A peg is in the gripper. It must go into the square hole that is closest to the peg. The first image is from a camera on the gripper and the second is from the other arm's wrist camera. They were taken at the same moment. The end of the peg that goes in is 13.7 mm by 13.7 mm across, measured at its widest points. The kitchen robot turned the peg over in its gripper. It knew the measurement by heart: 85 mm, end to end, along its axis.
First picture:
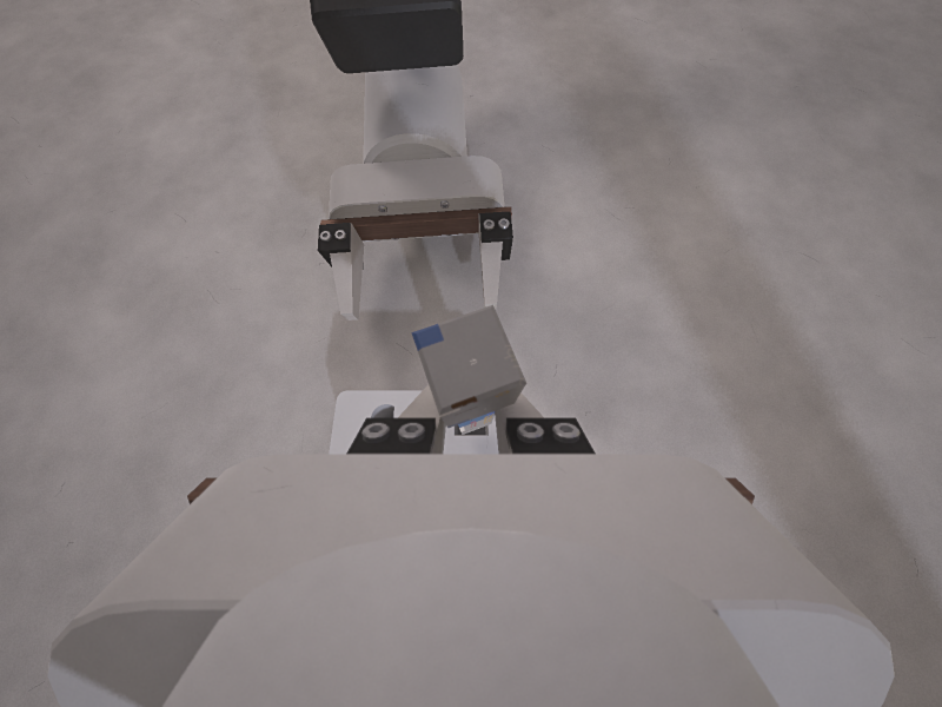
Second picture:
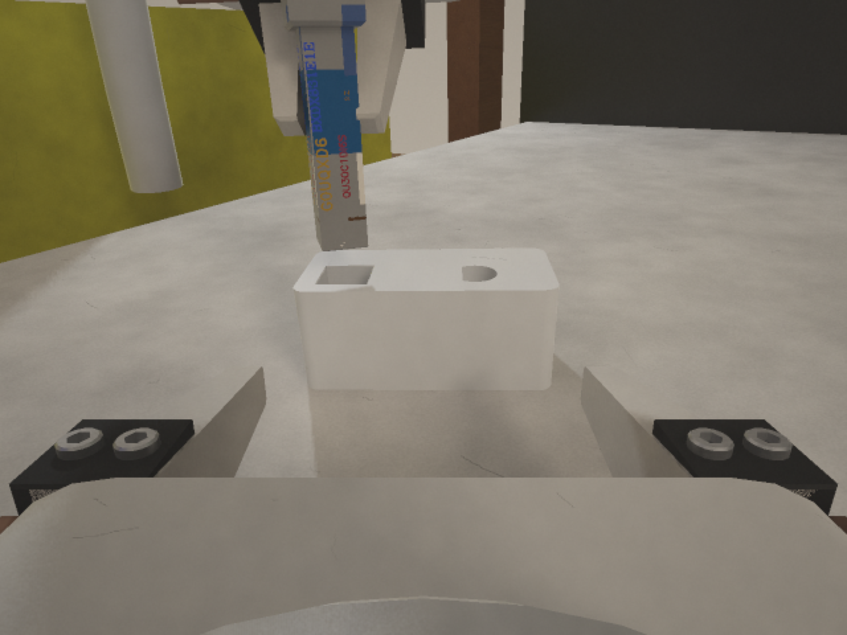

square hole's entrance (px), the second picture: (345, 274)
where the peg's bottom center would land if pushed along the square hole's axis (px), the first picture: (471, 418)
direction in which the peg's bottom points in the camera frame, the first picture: [0.01, 0.31, 0.95]
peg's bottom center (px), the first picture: (471, 414)
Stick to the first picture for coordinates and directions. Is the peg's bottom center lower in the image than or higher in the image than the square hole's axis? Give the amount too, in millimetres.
lower, 0.1 mm
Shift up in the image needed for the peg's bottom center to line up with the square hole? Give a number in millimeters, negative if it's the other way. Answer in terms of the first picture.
0.1
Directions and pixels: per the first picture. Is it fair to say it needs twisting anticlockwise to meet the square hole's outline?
No
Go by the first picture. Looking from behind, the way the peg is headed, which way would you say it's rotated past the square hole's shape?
Counterclockwise.
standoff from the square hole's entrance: 10.2 mm
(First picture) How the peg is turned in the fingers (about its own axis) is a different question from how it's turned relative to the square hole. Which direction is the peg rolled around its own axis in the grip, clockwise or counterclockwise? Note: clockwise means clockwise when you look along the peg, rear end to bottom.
counterclockwise
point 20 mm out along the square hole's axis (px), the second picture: (339, 212)
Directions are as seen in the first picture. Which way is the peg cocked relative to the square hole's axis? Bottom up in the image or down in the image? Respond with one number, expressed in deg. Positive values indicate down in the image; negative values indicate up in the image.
-2
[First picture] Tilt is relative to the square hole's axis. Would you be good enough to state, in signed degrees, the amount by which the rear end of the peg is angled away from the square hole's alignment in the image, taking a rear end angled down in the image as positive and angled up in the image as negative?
+2°
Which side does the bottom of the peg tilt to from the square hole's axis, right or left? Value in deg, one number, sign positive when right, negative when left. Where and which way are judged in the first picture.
0
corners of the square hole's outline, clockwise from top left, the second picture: (326, 266), (373, 265), (366, 283), (315, 284)
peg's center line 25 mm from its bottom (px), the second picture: (334, 160)
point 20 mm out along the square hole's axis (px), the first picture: (470, 410)
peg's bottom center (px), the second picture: (342, 243)
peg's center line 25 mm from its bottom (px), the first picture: (470, 405)
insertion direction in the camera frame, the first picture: [0.01, 0.35, 0.94]
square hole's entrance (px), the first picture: (471, 418)
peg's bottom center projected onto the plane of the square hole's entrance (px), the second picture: (345, 274)
